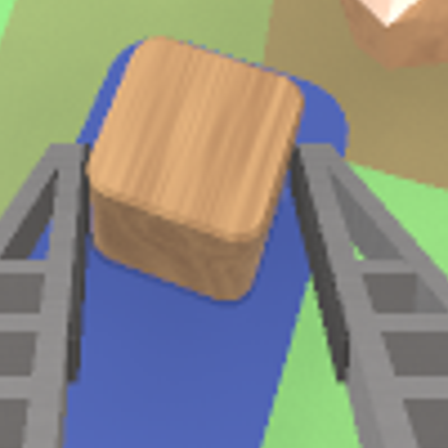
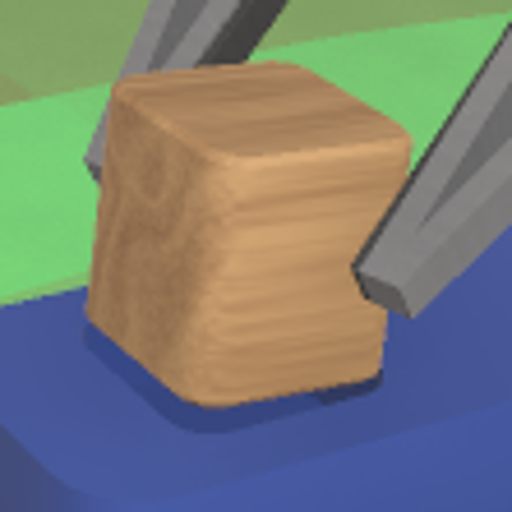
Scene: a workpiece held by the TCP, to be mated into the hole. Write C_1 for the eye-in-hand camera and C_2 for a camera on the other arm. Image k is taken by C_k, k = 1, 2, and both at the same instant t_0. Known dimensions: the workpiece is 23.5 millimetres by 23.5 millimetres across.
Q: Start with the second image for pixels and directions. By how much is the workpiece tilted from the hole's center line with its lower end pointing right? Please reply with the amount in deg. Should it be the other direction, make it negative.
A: -3.3

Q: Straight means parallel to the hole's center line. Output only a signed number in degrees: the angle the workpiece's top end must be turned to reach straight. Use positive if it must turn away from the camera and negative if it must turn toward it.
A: -3.6

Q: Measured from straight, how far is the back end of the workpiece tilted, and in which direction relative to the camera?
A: 3.6°, away from the camera

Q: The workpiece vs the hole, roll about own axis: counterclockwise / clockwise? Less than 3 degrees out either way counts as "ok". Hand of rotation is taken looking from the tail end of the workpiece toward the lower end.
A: ok

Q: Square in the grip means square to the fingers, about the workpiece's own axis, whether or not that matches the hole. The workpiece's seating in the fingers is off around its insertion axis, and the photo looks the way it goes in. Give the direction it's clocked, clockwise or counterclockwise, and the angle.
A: clockwise, 20.5°
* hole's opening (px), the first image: (190, 208)
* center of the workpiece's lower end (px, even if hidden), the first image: (190, 203)
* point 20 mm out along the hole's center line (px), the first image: (197, 141)
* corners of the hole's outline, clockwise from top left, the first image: (140, 111), (294, 163), (246, 316), (80, 255)
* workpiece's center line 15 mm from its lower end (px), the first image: (194, 163)
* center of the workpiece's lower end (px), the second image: (230, 345)
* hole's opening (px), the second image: (230, 355)
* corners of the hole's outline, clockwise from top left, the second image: (64, 327), (264, 278), (402, 384), (191, 442)
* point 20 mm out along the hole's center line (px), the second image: (242, 172)
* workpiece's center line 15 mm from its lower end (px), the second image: (248, 205)
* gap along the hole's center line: 1.2 mm
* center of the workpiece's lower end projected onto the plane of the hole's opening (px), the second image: (229, 355)
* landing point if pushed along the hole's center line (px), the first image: (190, 207)
